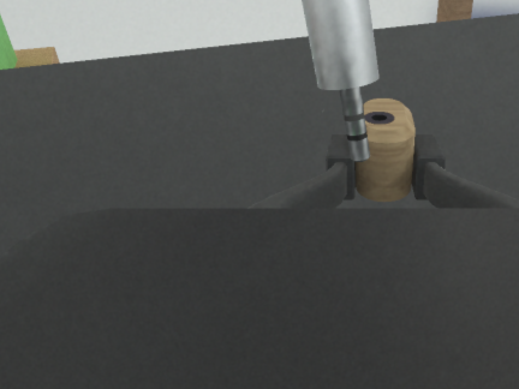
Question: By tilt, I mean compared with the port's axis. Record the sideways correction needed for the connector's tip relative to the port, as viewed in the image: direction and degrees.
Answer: Left, 8.4°

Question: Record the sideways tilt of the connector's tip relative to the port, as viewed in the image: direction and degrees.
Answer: Right, 8.4°

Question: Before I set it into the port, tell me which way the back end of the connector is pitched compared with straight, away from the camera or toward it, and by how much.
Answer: Away from the camera by 7.0°

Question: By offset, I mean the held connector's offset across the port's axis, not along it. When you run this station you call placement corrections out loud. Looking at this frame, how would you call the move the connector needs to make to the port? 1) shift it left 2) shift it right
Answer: 2

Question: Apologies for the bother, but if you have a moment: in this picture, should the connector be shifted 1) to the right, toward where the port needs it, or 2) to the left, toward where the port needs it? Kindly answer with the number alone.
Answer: 1

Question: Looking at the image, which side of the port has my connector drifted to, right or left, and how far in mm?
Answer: Left, 3.7 mm

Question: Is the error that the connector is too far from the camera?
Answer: No

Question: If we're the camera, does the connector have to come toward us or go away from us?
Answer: away from us

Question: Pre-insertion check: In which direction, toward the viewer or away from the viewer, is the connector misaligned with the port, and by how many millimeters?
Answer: Toward the viewer, 33.8 mm
